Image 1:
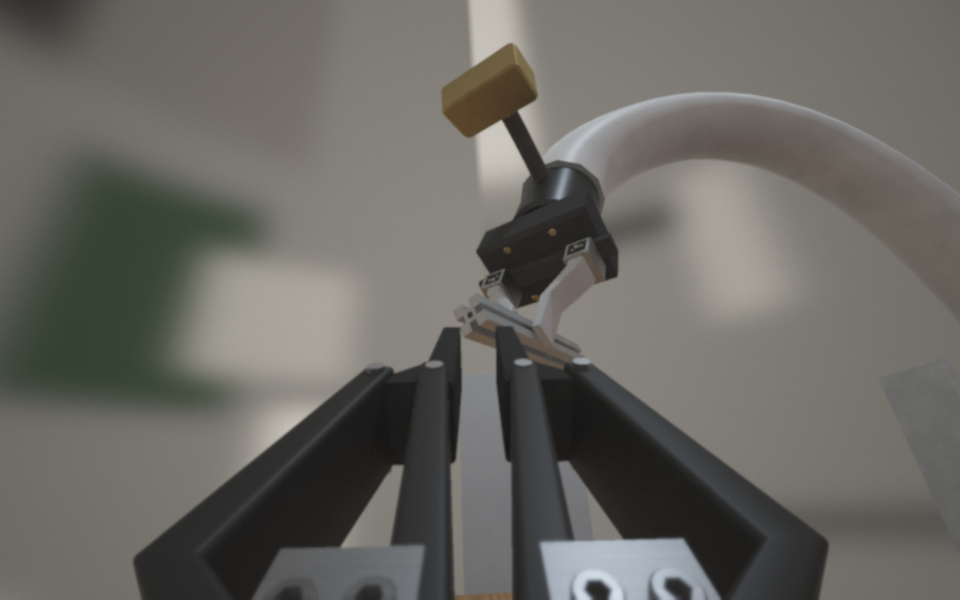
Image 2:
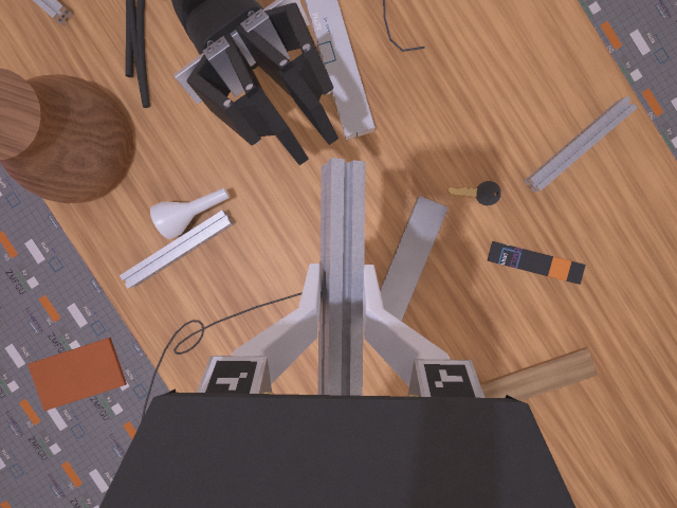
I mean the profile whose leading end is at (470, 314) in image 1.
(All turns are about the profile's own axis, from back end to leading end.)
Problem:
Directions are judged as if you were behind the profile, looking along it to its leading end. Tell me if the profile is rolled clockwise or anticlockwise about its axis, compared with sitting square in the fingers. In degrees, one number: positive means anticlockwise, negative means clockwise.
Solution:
-19
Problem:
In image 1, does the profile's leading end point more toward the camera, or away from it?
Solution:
Toward
